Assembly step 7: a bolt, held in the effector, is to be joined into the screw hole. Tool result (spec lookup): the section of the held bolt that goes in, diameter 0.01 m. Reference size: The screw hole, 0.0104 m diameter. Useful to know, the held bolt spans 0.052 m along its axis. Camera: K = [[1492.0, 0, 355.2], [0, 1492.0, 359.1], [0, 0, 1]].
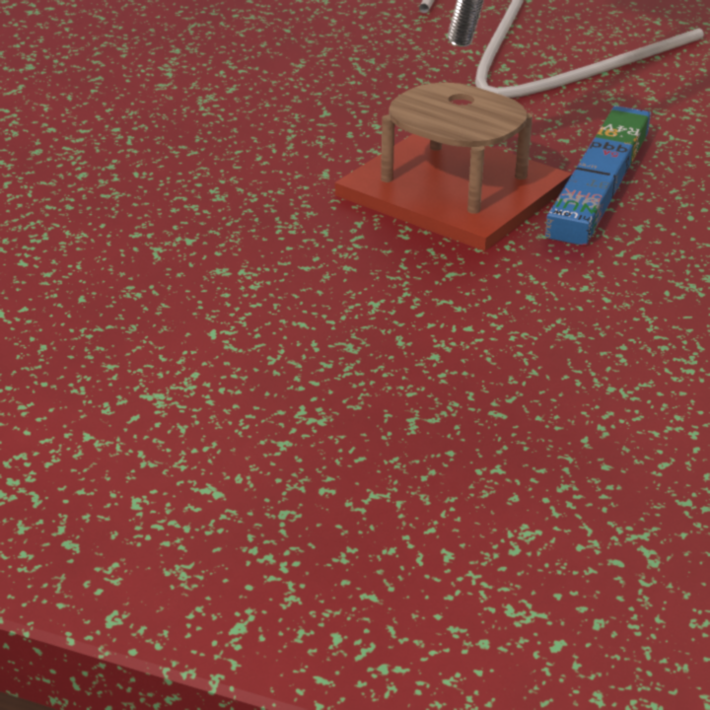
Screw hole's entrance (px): [461, 99]
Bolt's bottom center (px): [459, 39]
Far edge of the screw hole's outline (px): [461, 93]
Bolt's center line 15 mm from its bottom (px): [468, 8]
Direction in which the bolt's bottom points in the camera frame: [-0.17, 0.61, 0.77]
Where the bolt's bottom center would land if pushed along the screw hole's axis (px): [456, 99]
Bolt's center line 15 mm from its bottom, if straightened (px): [461, 2]
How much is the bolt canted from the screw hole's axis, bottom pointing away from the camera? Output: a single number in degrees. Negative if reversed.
+16
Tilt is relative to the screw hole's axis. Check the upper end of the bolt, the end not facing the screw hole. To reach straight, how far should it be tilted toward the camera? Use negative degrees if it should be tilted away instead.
-16°
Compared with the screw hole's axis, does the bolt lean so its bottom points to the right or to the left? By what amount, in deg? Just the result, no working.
Left, 10°
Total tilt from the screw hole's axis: 19°
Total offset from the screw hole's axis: 2 mm
